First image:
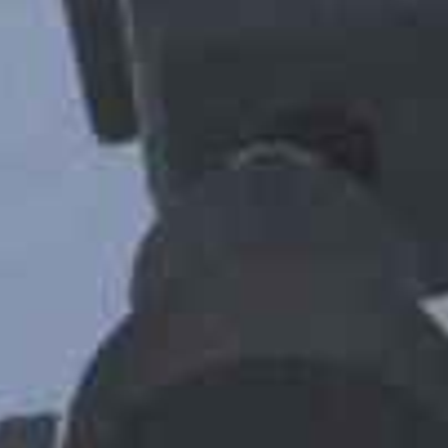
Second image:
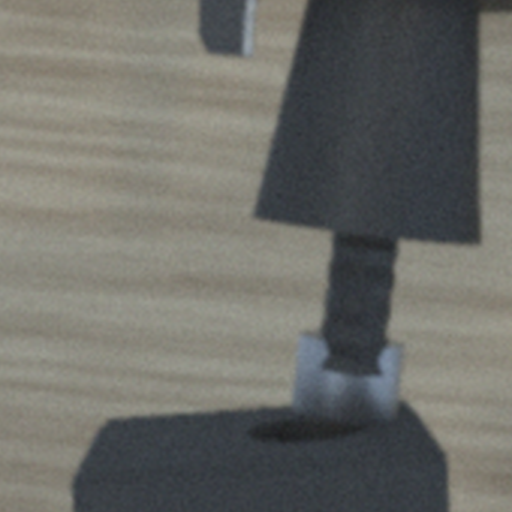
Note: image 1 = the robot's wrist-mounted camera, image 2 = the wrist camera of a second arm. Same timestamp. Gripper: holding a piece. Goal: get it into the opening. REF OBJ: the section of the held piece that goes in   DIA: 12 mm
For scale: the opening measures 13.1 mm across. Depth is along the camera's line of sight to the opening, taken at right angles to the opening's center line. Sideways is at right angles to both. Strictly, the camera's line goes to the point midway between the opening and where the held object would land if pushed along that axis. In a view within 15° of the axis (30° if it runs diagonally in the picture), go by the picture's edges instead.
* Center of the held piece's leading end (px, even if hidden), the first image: (275, 200)
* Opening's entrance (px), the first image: (314, 173)
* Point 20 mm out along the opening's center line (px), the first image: (360, 257)
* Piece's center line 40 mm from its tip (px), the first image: (278, 409)
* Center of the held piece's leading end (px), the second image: (343, 413)
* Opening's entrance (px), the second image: (306, 428)
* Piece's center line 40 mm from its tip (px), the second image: (387, 54)
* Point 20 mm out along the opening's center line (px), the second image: (295, 249)
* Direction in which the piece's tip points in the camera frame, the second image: [-0.12, 0.99, 0.12]
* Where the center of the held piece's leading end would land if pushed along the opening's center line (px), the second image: (344, 423)
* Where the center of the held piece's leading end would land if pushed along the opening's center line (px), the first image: (273, 195)
